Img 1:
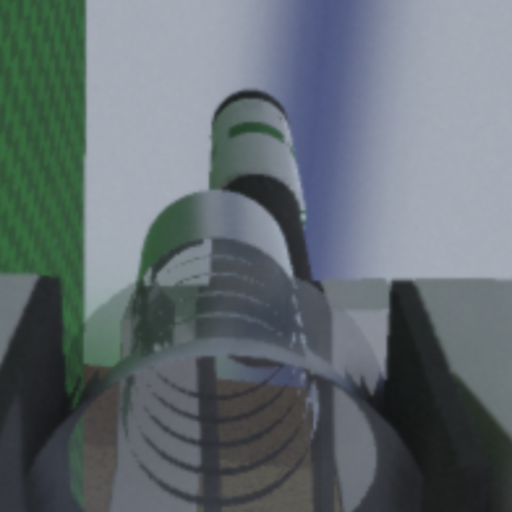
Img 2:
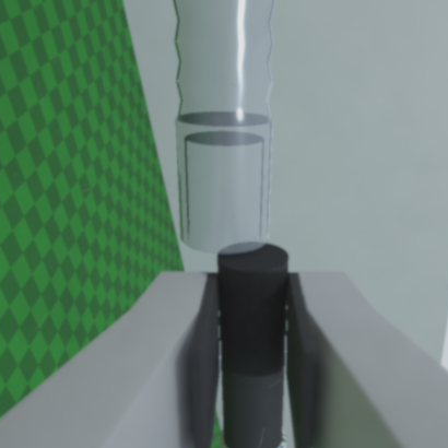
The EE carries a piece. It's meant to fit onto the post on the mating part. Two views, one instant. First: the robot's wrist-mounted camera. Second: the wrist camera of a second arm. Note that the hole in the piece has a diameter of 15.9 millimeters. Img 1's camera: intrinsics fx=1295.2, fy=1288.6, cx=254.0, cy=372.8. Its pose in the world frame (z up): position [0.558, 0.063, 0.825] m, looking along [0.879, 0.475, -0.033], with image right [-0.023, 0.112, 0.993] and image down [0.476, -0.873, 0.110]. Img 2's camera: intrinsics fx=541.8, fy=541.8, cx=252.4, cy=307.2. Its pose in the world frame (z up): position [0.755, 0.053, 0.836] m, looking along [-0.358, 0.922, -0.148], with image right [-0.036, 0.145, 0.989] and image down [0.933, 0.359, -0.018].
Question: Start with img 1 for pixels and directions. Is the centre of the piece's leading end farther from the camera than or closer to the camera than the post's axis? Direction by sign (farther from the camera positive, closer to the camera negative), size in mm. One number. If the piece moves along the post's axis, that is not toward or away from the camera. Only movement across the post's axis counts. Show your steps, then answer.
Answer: Img 1: leading end at (214, 261), post at (263, 317)
Img 2: leading end at (224, 237), post at (252, 255)
Let g be the gap along the axis, d the offset away from img 1's camera, and s the offset to the right in img 1
s ≈ -6.2 mm
In img 1 it looks -7.7 mm out along the axis: 0.34 g + 0.94 d + 0.05 s = -7.7
In img 2 it looks 3.9 mm out along the axis: 0.91 g - 0.41 d - 0.01 s = 3.9
Solving: g = 0.6 mm, d = -8.1 mm
So: -8.1

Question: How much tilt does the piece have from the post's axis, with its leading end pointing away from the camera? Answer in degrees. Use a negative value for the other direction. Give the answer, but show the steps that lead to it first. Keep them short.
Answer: Leading end at (214, 261)
50 mm back along its center line: (219, 403)
If it were straight, that would be at (208, 421)
The difference has a component of 17.7 px closer to the camera
At about 9.67 px/mm, that's 17.7 / 9.67 = 1.8 mm
Its tail end leans asin(1.8 / 50) = 2° that way, so its leading end points farther from the camera
So: 2

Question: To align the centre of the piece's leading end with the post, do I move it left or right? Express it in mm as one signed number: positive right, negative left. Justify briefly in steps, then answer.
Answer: Leading end at (214, 261), post at (263, 317)
Gap along the axis ≈ 0.5 mm
Pushed straight on, it lands at (214, 259)
Its miss has a component of 47.5 px left
Scale that way ≈ 7.61 px/mm
Offset = 47.5 / 7.61 = 6.2 mm
So: 6.2

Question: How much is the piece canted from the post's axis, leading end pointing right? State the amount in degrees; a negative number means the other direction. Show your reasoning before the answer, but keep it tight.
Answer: Leading end at (214, 261)
50 mm back along its center line: (219, 403)
If it were straight, that would be at (208, 421)
The difference has a component of 11.4 px right
At about 10.66 px/mm, that's 11.4 / 10.66 = 1.1 mm
Its tail end leans asin(1.1 / 50) = 1° that way, so its leading end points left
So: -1

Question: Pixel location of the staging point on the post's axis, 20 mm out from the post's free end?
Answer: (267, 374)

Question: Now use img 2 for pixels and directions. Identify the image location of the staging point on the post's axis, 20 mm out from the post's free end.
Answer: (252, 157)

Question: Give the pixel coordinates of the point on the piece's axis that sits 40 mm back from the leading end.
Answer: (224, 30)

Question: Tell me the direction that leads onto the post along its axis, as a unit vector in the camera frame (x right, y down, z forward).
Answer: [0.00, 0.87, 0.50]

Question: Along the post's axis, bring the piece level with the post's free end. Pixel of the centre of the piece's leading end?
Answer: (224, 240)

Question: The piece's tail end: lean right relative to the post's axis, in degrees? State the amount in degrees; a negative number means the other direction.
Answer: 1

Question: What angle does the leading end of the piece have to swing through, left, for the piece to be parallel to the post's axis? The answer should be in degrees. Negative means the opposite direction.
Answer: -1

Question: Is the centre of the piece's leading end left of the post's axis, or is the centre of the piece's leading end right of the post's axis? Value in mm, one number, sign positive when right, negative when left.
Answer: -5.9

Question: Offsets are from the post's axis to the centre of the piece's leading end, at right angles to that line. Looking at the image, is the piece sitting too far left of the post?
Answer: Yes
